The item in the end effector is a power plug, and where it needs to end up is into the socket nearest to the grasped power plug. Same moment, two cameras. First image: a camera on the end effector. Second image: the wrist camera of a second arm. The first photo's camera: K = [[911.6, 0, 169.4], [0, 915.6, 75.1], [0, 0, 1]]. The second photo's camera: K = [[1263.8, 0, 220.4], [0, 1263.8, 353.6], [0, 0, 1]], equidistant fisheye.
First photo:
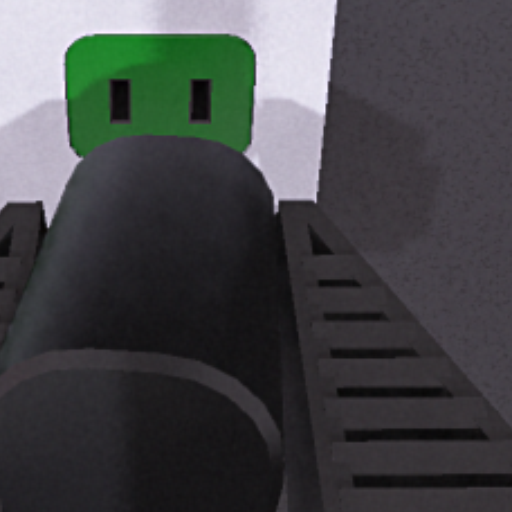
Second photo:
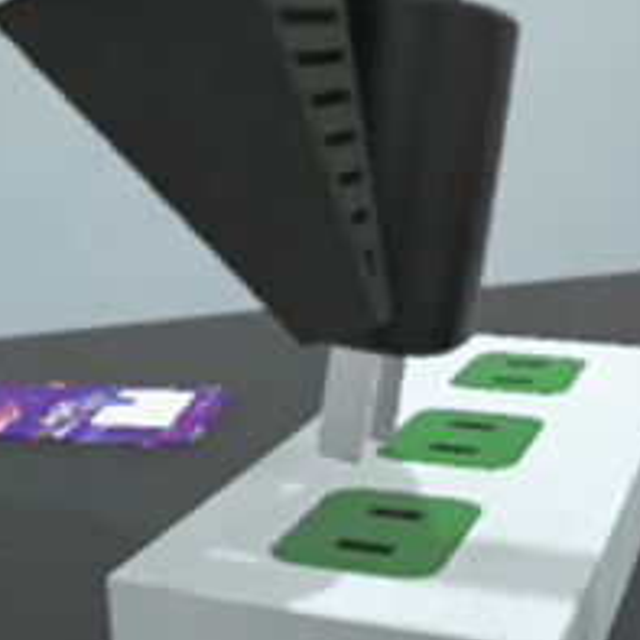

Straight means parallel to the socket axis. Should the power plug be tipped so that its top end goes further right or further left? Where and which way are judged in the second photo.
left
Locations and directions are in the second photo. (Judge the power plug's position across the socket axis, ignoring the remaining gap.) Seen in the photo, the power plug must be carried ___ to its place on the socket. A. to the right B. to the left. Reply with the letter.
A
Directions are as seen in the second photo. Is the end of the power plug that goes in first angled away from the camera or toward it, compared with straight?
toward
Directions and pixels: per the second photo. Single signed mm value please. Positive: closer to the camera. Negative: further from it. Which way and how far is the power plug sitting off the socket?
1.7
